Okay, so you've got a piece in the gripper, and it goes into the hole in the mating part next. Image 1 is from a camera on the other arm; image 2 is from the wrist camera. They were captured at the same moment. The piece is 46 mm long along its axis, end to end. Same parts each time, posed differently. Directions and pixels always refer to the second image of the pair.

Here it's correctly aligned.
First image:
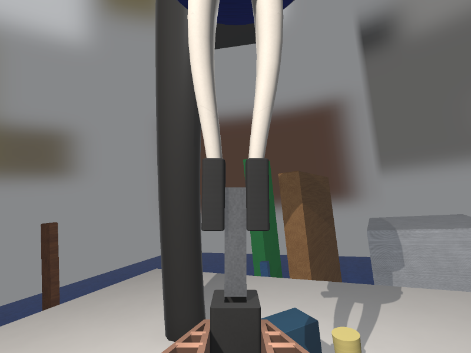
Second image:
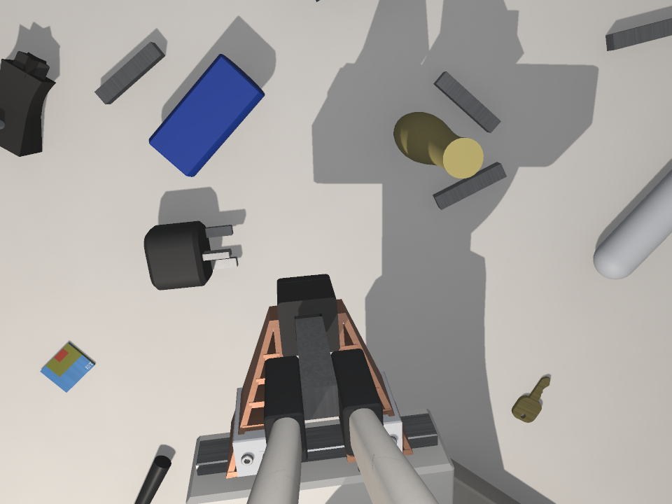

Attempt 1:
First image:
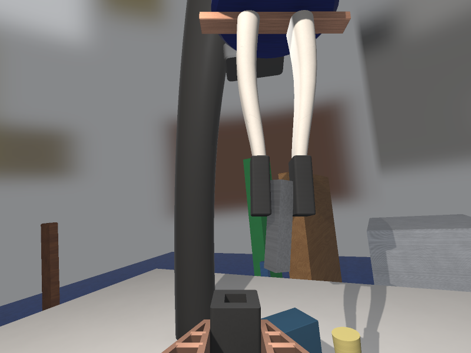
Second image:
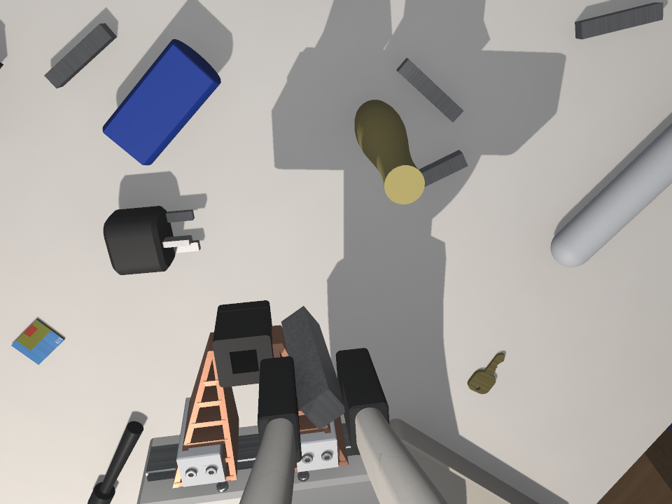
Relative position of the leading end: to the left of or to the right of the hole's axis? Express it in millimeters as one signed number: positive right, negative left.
19.8
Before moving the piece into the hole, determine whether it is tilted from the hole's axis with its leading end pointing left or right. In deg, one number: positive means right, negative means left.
-4
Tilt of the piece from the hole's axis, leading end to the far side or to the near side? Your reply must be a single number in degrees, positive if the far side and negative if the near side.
1
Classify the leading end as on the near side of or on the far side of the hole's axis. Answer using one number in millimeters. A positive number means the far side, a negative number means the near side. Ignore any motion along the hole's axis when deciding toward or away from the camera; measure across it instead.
-19.8

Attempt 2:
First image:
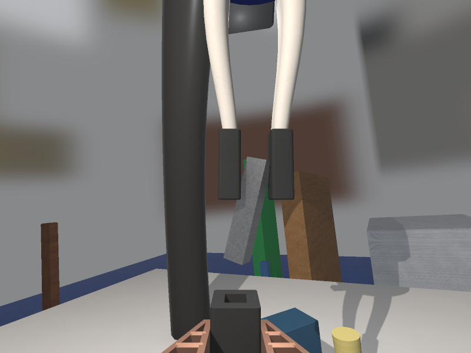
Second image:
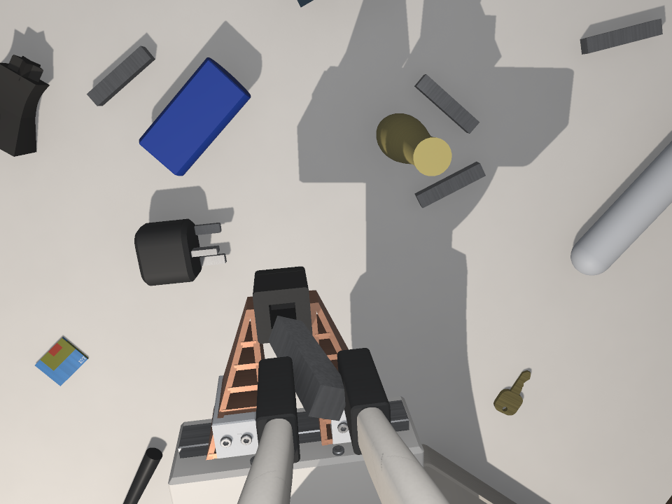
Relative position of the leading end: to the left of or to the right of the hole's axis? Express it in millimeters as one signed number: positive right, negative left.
0.6
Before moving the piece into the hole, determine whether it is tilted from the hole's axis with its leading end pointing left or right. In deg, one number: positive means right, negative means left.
-13
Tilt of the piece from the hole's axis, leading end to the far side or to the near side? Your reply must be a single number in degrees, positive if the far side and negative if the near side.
-2
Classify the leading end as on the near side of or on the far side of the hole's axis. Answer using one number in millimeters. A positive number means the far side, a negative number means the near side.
-1.2

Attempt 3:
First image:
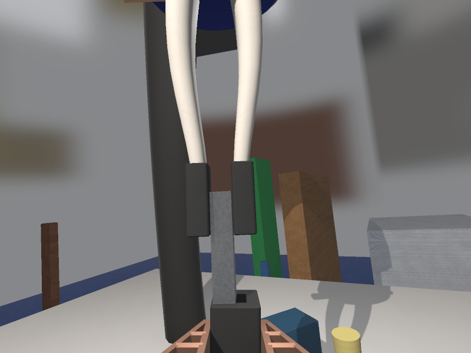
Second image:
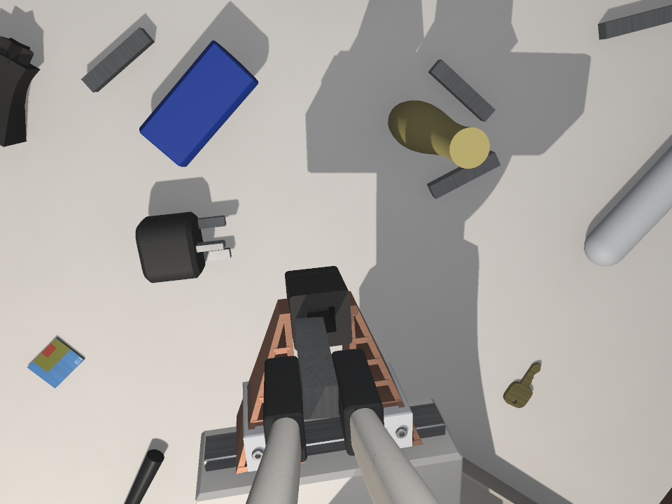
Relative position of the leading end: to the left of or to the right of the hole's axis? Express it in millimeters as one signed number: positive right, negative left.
-4.9
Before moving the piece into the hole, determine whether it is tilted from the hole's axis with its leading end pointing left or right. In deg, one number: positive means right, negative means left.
2
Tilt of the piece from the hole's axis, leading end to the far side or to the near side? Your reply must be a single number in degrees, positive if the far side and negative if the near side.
2
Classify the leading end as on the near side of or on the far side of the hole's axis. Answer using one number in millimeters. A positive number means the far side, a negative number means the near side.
2.0

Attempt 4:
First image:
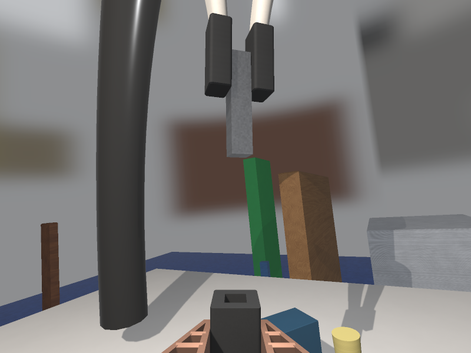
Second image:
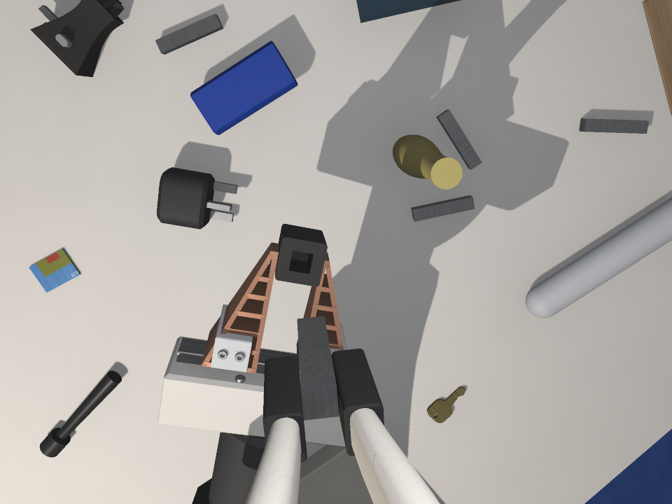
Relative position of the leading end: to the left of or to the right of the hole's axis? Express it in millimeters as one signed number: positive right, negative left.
0.1
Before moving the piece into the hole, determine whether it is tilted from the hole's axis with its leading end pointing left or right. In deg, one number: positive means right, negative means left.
1
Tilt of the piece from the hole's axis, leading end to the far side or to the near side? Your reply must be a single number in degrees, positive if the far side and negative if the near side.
0
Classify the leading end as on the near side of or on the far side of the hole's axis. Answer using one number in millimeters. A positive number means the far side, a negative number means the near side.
4.9
